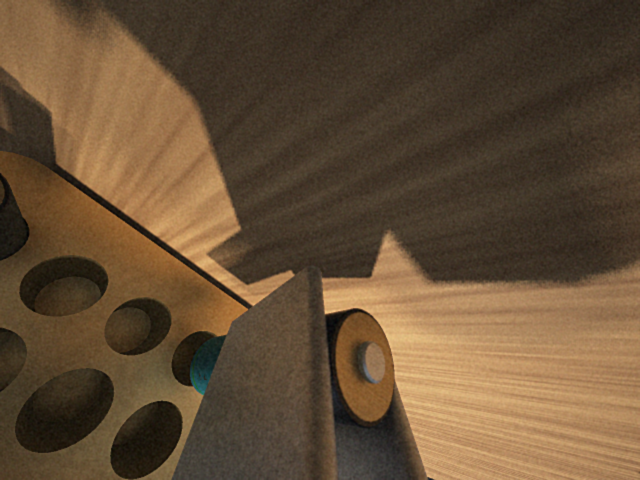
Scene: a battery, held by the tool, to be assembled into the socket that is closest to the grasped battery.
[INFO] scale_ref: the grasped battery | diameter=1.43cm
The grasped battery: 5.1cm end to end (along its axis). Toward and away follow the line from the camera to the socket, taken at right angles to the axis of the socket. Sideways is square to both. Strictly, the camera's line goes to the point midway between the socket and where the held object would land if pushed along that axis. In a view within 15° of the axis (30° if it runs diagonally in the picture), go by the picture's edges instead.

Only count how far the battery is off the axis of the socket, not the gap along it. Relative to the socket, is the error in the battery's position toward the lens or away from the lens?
Away from the lens
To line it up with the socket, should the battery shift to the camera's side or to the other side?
the camera's side
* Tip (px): [217, 364]
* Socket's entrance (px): [199, 357]
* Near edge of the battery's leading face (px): [191, 361]
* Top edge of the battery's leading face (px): [224, 336]
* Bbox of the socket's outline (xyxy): [171, 330, 223, 386]
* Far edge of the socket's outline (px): [222, 360]
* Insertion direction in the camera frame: [-0.68, 0.32, 0.66]
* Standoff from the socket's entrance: 11.1 mm
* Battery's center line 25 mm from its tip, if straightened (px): [267, 371]
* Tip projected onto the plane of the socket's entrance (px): [202, 362]
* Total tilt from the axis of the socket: 3 deg
